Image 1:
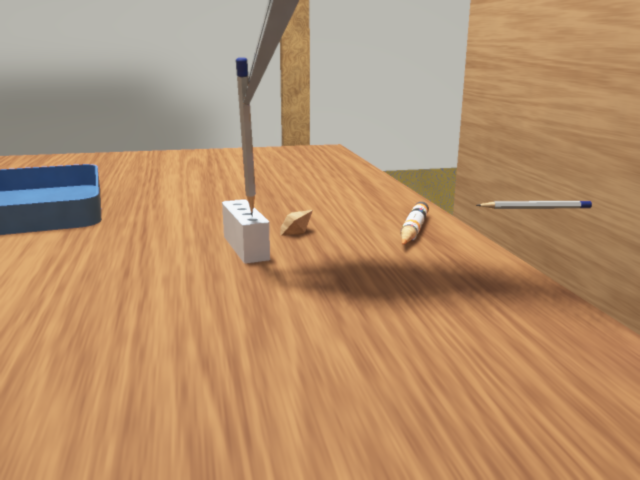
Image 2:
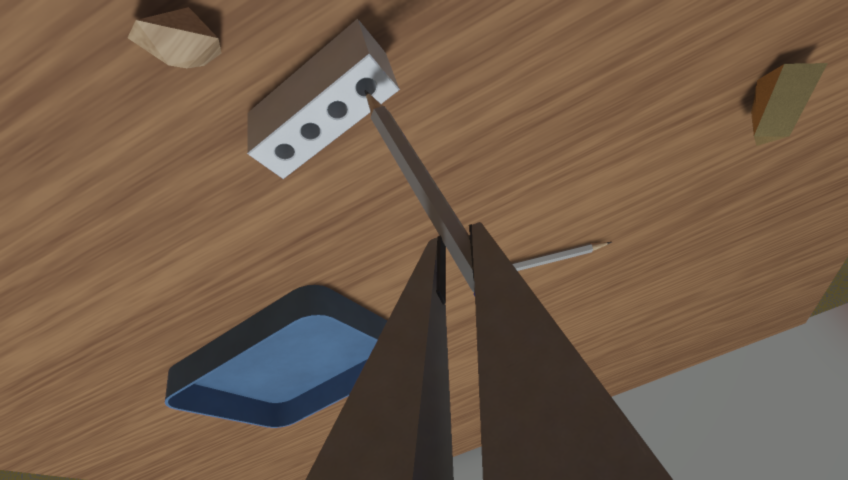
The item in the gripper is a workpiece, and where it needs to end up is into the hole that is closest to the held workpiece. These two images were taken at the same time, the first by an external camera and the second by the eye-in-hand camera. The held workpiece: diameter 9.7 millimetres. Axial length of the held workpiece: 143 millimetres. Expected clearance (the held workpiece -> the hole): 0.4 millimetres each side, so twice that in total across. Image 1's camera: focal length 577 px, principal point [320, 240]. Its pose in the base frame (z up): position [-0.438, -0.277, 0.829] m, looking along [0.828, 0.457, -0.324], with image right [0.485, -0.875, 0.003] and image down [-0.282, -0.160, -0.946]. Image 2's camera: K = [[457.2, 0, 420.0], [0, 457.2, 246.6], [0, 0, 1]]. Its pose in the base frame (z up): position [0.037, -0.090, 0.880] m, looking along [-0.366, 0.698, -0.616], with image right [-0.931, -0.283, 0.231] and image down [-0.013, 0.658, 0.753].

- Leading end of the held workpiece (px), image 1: [252, 217]
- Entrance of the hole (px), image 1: [252, 219]
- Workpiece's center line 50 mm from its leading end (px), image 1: [248, 166]
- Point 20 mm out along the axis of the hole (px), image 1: [251, 198]
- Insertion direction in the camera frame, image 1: [0.00, 0.95, 0.32]
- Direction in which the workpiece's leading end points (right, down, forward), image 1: [0.01, 0.88, 0.47]
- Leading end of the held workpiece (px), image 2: [365, 90]
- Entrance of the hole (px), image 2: [366, 87]
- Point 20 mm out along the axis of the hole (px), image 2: [372, 110]
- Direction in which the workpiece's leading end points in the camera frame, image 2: [-0.38, -0.70, 0.60]
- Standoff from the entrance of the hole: 2 mm
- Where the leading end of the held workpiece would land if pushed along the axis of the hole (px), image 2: [364, 89]
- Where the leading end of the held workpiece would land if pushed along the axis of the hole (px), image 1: [252, 219]
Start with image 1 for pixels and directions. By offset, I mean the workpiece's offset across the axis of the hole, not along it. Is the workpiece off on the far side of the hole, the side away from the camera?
Yes
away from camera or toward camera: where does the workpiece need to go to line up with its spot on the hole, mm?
toward camera, 1 mm
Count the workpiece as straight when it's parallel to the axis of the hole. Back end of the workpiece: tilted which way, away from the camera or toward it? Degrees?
Toward the camera, 9°
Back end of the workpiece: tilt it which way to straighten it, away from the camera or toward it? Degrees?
Away from the camera, 9°
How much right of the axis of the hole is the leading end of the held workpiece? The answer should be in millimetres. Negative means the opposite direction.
0
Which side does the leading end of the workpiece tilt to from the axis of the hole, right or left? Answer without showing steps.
Right
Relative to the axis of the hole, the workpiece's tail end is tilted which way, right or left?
Left
